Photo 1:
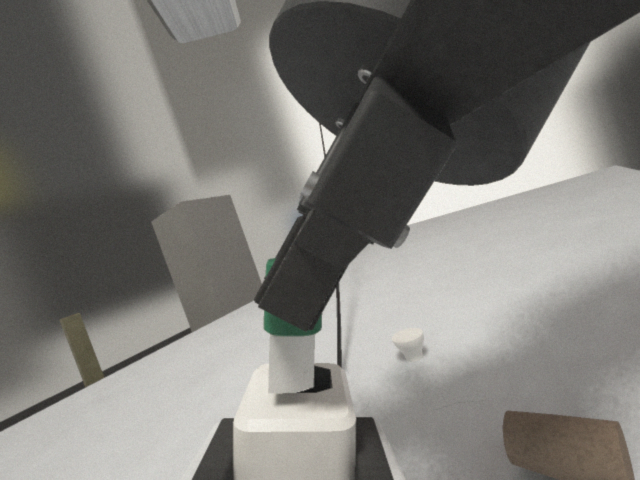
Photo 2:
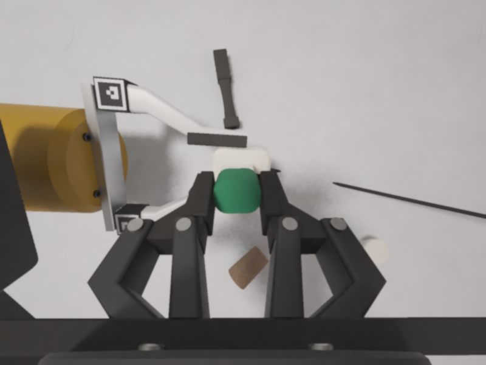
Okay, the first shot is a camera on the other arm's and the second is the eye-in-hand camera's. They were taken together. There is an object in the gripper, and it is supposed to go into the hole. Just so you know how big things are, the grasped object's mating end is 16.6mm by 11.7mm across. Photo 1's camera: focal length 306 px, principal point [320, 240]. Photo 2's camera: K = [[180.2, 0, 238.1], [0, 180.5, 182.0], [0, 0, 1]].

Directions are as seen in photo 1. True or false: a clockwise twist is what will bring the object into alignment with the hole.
True
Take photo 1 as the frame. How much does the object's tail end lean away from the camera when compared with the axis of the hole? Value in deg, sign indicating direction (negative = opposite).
-1
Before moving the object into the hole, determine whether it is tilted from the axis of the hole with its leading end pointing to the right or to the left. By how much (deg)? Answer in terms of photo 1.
2 deg left
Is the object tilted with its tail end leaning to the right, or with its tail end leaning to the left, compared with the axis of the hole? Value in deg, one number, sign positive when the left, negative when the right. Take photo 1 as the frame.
-2
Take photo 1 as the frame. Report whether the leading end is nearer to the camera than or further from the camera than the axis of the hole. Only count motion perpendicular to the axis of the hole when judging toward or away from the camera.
Nearer
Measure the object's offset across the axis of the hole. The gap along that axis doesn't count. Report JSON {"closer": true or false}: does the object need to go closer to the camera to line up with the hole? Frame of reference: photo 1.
{"closer": false}
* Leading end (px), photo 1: [290, 377]
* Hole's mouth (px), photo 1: [311, 378]
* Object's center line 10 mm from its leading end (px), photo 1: [292, 342]
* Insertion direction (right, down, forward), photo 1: [-0.01, 1.00, 0.04]
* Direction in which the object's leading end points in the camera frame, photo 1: [-0.03, 1.00, 0.05]
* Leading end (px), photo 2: [237, 174]
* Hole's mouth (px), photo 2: [249, 182]
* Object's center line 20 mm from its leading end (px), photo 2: [237, 186]
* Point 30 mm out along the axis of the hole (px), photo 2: [254, 202]
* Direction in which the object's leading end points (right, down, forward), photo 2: [-0.01, -0.32, 0.95]
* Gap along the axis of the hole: 4 mm
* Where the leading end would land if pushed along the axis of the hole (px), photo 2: [237, 172]
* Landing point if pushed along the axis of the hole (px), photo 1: [290, 391]
